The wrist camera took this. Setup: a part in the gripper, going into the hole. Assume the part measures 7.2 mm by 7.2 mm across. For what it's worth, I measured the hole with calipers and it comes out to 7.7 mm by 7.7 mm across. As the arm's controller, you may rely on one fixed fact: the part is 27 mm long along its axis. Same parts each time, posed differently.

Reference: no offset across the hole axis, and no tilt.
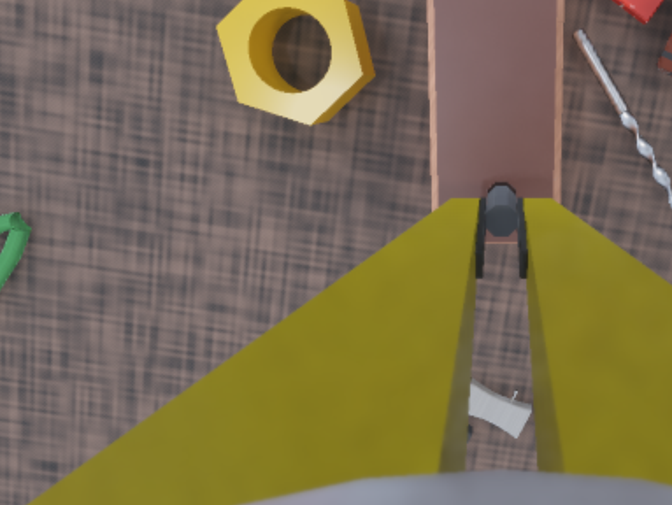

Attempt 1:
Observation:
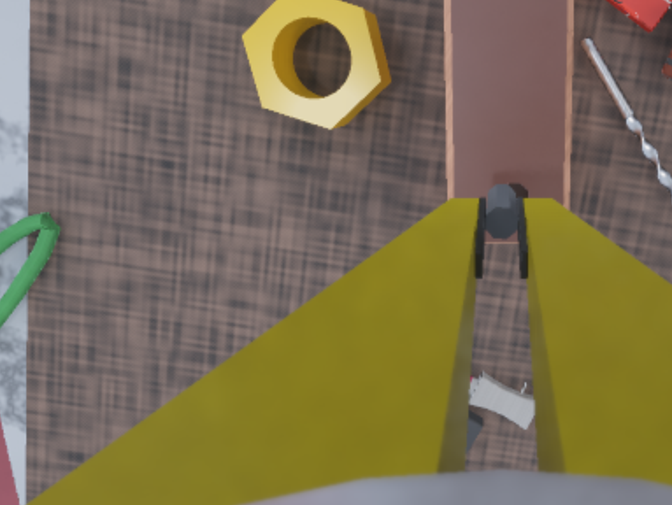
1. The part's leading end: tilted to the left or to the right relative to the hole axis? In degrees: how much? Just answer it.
0 degrees
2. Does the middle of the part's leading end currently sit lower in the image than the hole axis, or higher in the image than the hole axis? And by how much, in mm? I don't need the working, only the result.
higher, 2.4 mm
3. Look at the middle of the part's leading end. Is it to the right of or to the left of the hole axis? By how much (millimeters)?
left, 3.6 mm
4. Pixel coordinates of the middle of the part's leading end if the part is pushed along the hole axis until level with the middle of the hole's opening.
[501, 188]
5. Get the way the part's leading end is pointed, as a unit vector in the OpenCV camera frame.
[0.00, -0.24, 0.97]

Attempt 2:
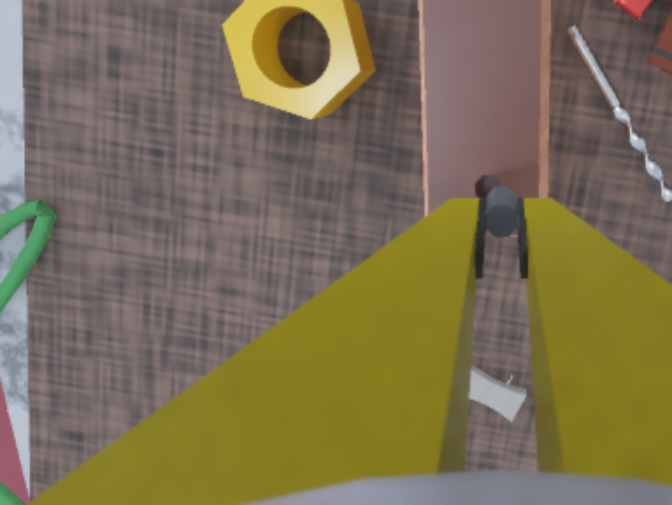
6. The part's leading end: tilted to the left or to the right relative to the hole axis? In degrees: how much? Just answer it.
left, 3 degrees
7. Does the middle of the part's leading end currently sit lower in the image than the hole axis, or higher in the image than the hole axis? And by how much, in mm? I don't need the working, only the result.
lower, 0.4 mm
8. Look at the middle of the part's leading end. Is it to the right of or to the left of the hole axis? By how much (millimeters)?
right, 4.1 mm
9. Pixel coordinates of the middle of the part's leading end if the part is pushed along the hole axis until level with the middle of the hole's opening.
[503, 191]
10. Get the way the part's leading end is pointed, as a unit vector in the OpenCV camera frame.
[0.00, -0.21, 0.98]
